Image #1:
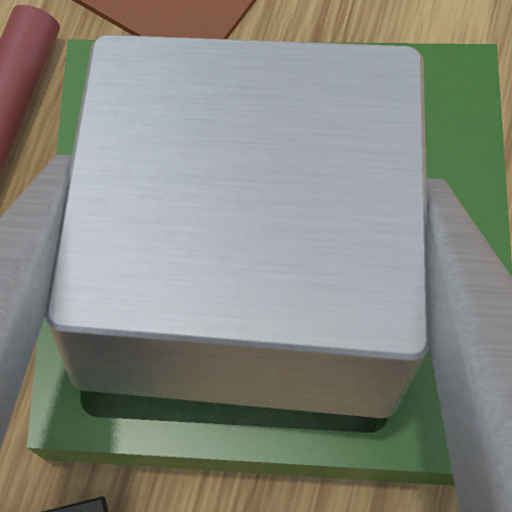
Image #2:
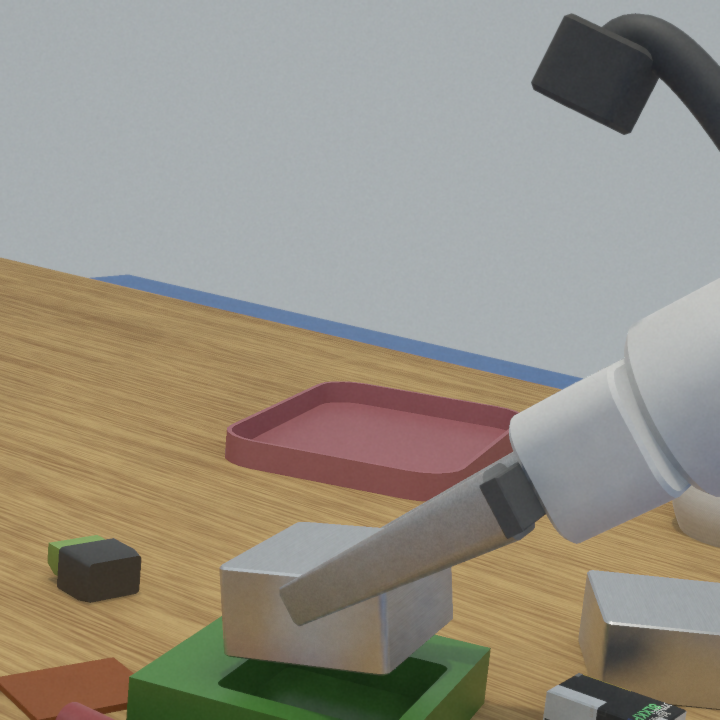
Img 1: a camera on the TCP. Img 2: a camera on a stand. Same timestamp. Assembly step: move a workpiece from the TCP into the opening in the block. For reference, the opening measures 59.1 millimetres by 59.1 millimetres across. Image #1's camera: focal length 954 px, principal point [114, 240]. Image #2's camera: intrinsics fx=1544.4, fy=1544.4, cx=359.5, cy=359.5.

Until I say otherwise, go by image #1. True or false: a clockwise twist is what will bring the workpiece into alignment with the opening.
False
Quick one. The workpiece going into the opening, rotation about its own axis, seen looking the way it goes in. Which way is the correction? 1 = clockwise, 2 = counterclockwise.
2
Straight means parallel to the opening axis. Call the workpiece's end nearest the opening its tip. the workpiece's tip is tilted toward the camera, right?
yes
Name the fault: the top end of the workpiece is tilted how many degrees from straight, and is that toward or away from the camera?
8 degrees away from the camera
